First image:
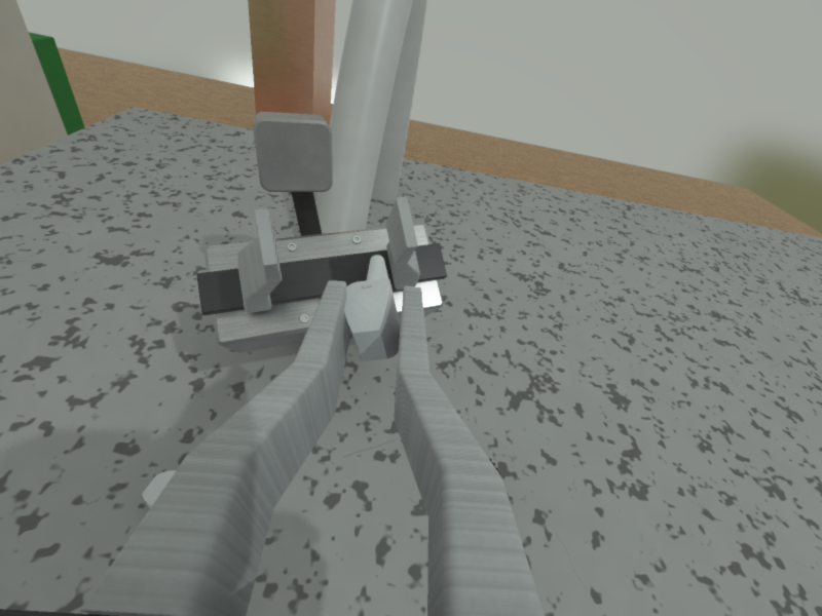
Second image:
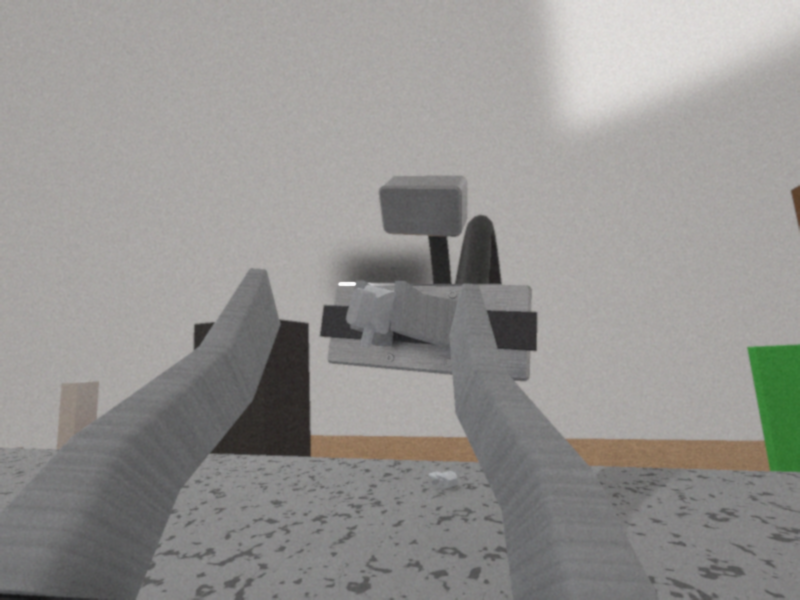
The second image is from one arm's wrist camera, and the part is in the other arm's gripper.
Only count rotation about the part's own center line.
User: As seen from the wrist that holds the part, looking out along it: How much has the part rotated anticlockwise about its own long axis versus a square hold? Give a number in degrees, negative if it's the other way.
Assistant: 13.0
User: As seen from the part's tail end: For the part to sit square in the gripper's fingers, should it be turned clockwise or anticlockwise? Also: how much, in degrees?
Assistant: 13.0 degrees clockwise
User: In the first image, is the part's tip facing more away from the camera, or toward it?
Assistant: away
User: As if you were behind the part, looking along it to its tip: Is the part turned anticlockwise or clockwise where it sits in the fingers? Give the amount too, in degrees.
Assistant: 13.0 degrees anticlockwise
